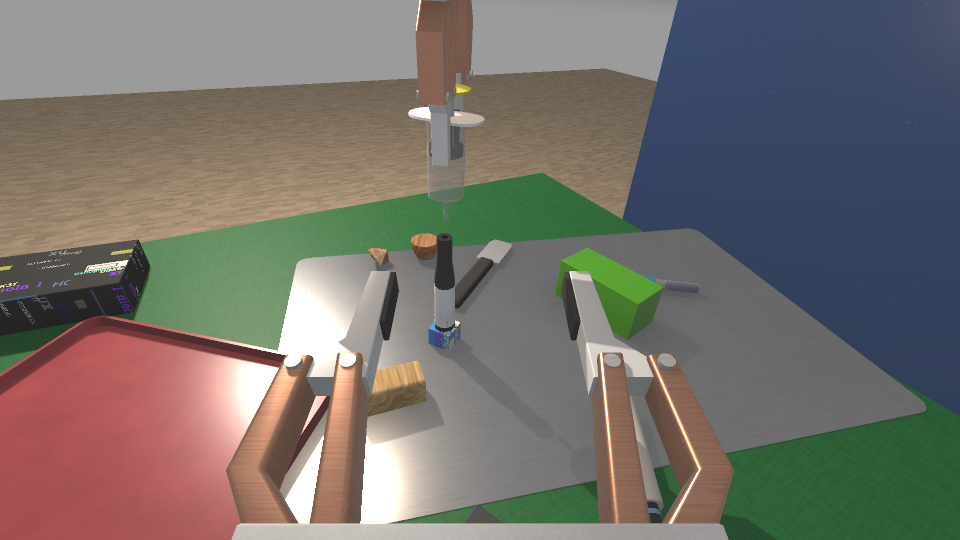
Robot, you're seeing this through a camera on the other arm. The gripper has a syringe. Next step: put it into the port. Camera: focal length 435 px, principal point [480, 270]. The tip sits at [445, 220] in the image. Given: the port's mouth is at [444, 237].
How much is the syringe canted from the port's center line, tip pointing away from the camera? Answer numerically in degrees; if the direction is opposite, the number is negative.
0
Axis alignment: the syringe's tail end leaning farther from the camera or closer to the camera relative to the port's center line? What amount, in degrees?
0°
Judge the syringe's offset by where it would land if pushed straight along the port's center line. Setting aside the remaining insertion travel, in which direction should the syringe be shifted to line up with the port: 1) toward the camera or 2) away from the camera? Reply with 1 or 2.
1
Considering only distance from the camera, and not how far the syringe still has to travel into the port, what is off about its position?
It is too far from the camera
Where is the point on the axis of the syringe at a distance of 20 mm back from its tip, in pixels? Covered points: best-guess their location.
[446, 192]
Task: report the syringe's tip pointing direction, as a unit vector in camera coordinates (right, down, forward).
[-0.05, 0.83, 0.55]
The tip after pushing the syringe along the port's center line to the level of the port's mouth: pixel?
[445, 234]
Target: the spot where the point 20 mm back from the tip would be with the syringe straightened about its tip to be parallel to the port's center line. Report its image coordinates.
[445, 192]
